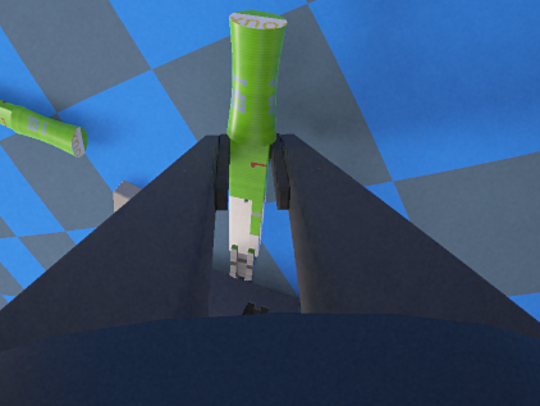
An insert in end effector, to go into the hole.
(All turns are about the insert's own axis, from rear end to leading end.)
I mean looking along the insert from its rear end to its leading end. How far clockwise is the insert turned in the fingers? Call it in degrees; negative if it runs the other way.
15
